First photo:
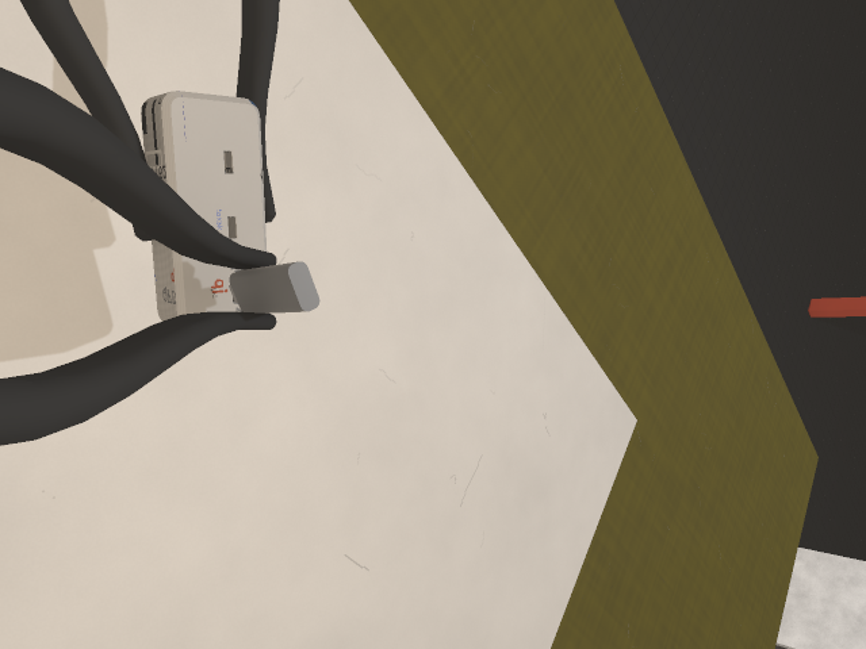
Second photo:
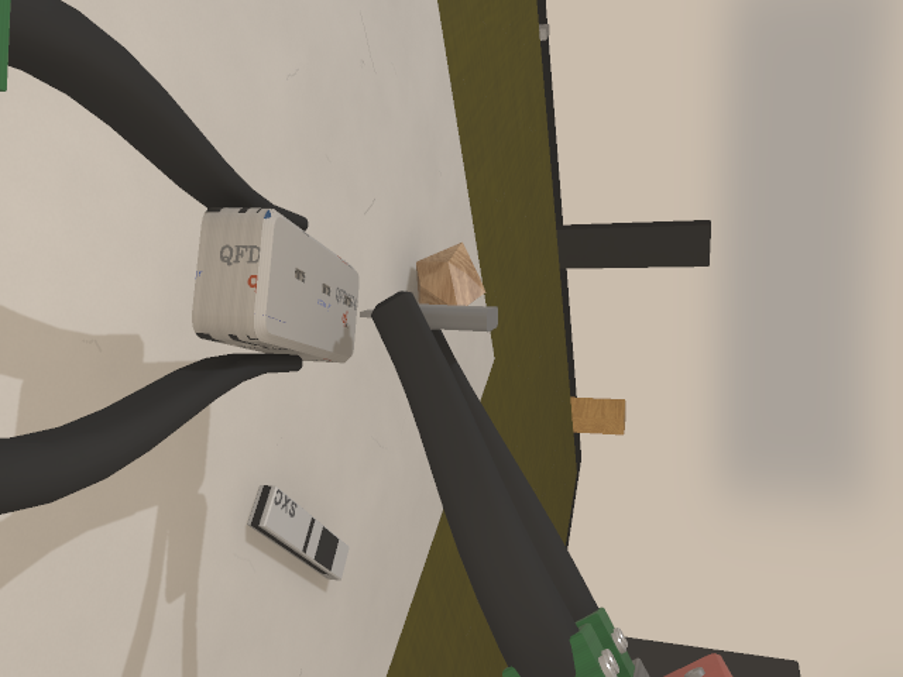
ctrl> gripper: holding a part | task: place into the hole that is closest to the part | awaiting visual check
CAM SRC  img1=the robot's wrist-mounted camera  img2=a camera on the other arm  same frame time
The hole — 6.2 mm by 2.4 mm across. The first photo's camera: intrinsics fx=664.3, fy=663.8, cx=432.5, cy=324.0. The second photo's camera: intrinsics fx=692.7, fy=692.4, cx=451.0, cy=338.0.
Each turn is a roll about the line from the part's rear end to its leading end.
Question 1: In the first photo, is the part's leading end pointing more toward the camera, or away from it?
Away
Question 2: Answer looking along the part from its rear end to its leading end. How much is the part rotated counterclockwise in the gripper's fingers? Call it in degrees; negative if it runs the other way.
24
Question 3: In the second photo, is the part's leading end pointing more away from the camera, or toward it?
Away
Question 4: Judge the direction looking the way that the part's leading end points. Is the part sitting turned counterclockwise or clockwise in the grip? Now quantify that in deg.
Counterclockwise, 24°
